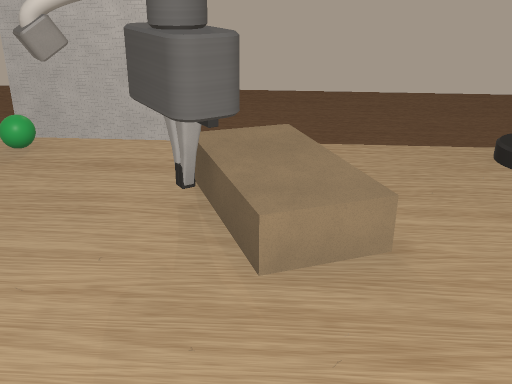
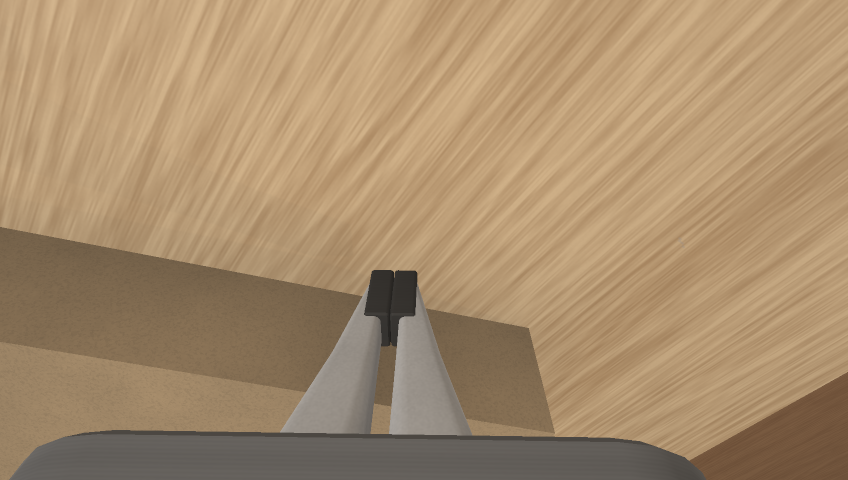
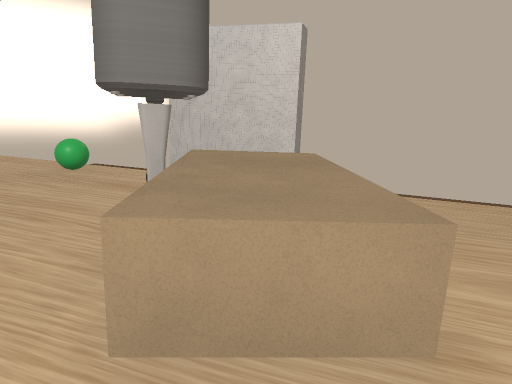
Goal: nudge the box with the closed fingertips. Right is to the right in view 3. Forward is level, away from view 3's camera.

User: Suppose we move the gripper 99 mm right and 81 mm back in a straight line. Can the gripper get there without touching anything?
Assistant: No
